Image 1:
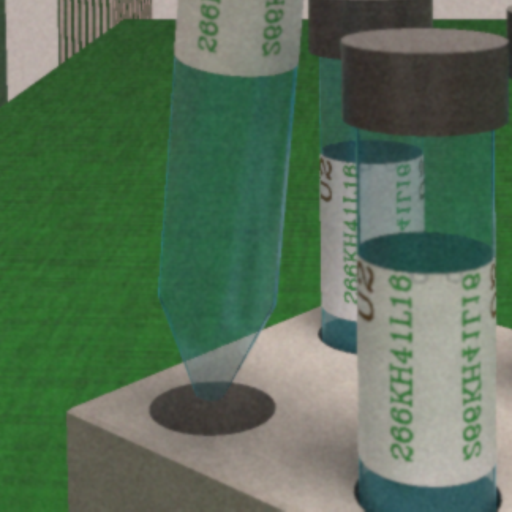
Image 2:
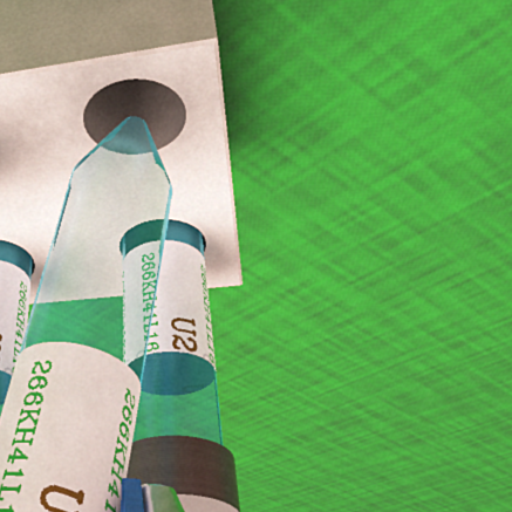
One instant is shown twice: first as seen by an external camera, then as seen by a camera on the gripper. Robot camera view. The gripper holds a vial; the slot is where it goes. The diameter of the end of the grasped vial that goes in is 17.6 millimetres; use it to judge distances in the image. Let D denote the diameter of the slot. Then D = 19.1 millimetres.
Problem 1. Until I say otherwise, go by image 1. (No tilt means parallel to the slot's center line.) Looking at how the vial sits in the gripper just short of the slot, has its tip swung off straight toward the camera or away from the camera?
Its tip has swung 9° away from the camera.

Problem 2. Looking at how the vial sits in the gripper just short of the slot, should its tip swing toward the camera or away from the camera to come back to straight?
Its tip should swing 9° toward the camera.

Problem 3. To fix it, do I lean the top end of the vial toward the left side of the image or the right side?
Left side

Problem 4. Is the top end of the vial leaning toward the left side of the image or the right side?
Right side

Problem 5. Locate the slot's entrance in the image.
(212, 407)

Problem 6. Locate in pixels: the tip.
(209, 392)

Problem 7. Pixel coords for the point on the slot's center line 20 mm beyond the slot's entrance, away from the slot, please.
(210, 276)

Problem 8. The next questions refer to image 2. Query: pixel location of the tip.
(134, 125)

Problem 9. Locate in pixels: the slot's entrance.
(134, 118)

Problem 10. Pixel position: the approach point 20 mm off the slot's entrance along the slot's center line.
(136, 199)

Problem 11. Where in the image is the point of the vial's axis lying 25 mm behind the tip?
(111, 227)

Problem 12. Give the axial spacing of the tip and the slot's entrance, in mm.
2.3

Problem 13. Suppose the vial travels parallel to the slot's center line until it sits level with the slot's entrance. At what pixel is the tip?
(134, 116)

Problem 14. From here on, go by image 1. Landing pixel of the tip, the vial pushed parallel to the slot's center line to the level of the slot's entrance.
(210, 408)
